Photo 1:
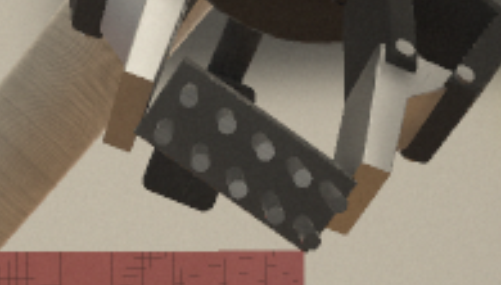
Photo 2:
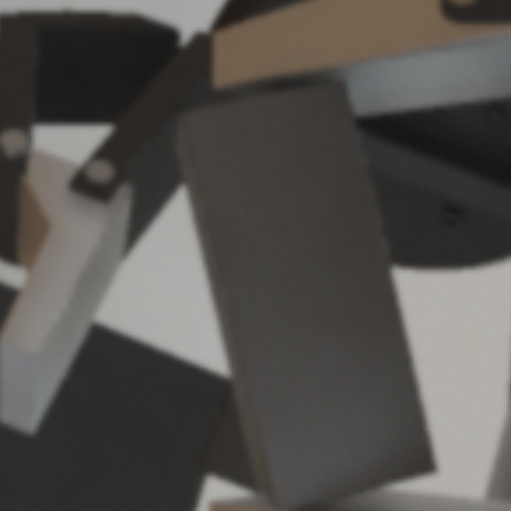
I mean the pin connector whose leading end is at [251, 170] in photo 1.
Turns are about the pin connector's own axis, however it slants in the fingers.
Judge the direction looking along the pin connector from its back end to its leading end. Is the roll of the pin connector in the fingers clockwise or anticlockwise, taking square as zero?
anticlockwise

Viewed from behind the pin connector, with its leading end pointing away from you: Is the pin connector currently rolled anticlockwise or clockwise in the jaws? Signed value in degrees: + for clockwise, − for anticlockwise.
-14

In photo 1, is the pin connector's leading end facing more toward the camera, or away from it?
toward

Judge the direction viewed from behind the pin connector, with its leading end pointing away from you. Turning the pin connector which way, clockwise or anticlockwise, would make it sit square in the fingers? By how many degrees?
clockwise, 14°
